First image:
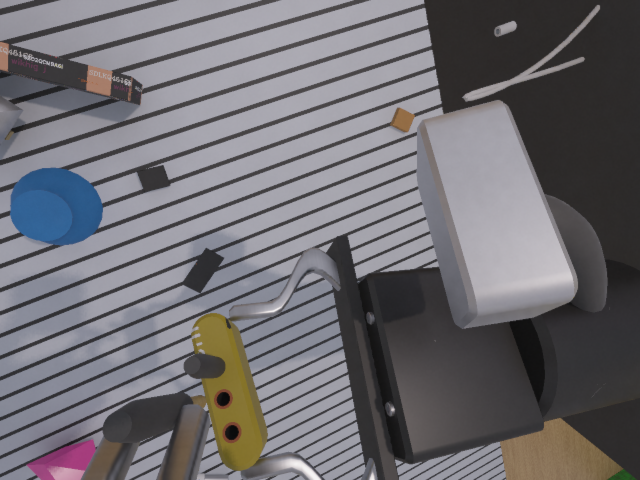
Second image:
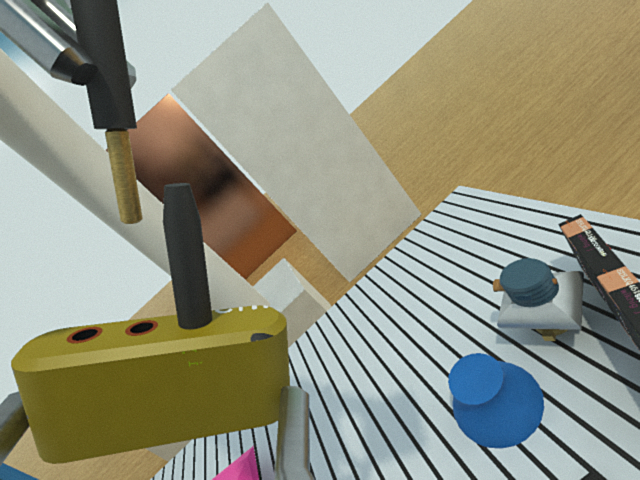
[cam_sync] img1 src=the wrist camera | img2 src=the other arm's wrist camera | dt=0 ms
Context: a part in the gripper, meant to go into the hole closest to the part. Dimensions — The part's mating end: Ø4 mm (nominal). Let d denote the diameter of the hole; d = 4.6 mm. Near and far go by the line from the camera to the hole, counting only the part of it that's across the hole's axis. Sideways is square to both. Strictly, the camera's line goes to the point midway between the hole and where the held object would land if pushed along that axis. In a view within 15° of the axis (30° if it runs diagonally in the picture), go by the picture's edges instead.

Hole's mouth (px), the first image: (223, 399)
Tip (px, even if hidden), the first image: (199, 402)
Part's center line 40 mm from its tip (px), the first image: (138, 420)
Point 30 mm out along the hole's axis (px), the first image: (201, 406)
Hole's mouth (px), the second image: (141, 327)
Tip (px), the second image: (132, 222)
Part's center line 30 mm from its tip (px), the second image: (104, 58)
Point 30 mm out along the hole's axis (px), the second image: (115, 186)
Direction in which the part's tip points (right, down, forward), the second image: [0.03, 0.96, 0.27]
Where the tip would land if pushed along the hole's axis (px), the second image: (149, 322)
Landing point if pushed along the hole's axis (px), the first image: (216, 397)

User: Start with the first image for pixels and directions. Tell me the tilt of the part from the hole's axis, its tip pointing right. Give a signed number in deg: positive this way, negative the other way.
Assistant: 1

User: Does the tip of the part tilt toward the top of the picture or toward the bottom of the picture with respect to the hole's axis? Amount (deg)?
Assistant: Up, 1°

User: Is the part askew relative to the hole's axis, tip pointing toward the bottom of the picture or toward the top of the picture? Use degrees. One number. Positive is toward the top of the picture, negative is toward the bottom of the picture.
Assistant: 1

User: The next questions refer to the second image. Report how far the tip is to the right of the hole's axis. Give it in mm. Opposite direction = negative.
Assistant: 1.7

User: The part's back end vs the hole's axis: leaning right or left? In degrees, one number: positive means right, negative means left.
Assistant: 0
